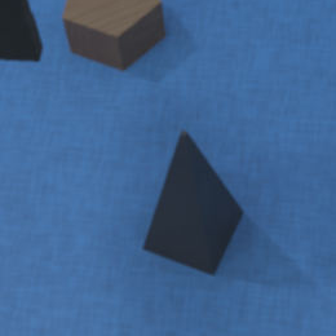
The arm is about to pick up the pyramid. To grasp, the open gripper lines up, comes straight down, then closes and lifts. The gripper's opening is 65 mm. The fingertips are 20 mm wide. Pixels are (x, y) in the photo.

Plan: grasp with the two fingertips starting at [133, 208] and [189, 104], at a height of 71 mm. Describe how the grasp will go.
It's held firmly, and lifts cleanly.
